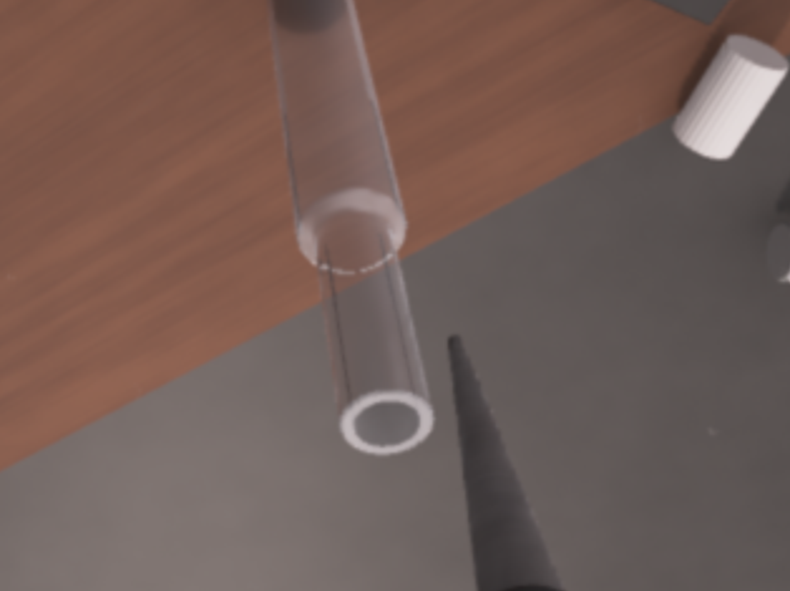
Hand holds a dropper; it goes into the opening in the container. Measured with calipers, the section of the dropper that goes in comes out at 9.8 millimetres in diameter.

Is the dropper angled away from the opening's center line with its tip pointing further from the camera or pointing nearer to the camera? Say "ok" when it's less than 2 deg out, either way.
ok
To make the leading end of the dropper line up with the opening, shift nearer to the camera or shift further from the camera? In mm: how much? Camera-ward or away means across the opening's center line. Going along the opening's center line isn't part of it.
further, 24.3 mm
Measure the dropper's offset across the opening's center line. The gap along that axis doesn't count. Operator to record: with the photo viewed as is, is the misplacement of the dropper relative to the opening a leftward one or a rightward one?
Rightward
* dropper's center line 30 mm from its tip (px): (500, 516)
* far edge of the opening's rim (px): (392, 446)
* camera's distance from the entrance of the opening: 20.6 cm
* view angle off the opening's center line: 47.8 deg
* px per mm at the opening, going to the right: 6.6
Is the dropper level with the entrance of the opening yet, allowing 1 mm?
no
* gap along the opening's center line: 9.3 mm
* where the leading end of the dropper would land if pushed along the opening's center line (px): (442, 294)
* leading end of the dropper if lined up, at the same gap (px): (395, 470)
